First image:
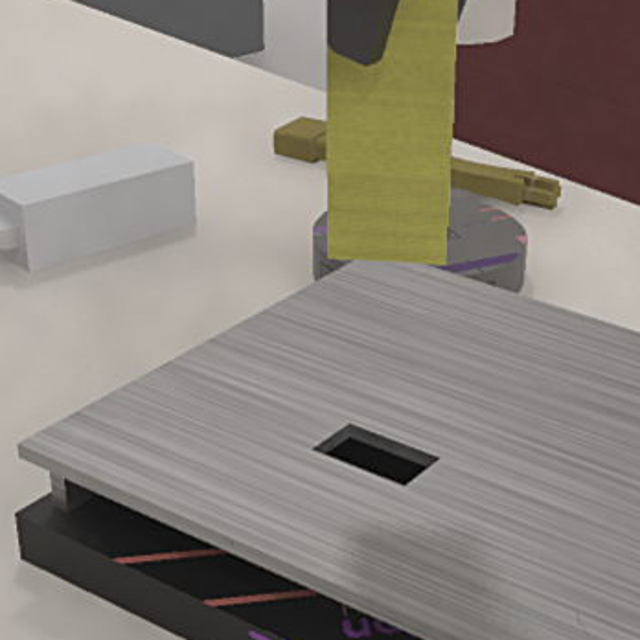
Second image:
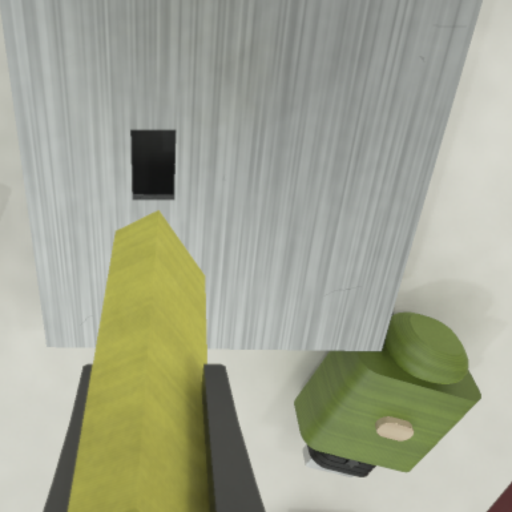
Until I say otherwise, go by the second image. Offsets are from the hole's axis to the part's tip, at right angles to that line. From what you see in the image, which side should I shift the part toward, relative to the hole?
The left
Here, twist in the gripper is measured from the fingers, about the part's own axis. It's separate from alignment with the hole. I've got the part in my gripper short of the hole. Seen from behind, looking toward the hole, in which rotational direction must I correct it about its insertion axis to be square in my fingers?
Clockwise
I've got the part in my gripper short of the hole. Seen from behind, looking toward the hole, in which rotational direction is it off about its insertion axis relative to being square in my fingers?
Counter-clockwise
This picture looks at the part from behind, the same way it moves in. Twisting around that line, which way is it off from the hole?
Counterclockwise.
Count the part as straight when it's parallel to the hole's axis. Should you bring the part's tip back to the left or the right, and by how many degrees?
The left, 2°
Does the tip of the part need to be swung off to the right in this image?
No.
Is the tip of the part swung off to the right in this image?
Yes.
